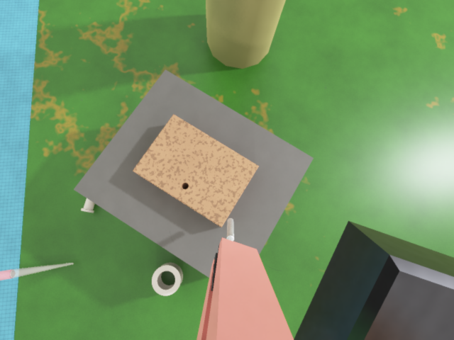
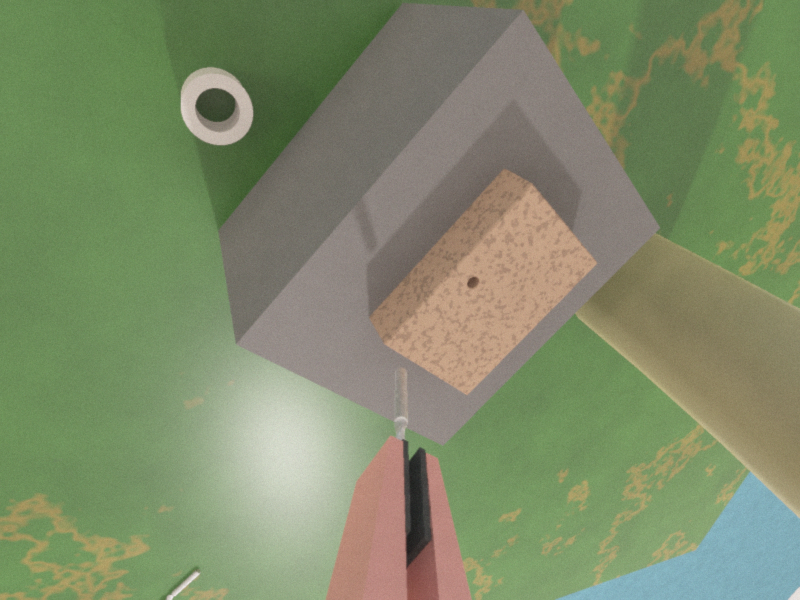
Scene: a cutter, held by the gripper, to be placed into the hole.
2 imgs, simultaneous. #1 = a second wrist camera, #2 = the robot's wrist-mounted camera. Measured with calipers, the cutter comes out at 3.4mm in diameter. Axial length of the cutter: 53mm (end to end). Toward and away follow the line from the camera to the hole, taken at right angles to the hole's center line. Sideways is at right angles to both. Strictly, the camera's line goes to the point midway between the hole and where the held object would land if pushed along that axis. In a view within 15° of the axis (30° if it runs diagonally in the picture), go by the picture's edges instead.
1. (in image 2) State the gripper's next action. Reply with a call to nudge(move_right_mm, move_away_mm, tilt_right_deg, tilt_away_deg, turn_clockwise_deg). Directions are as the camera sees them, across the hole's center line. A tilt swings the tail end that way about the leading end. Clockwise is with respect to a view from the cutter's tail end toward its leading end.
nudge(33.0, -3.9, 13, 19, 0)
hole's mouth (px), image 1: (185, 185)
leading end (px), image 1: (230, 220)
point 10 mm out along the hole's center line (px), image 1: (183, 183)
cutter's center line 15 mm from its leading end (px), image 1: (230, 231)
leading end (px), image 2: (400, 371)
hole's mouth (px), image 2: (473, 282)
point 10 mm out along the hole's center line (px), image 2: (490, 299)
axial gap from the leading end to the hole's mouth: 0.007 m
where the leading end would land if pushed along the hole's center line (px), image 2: (392, 356)
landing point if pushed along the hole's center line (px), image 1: (229, 221)
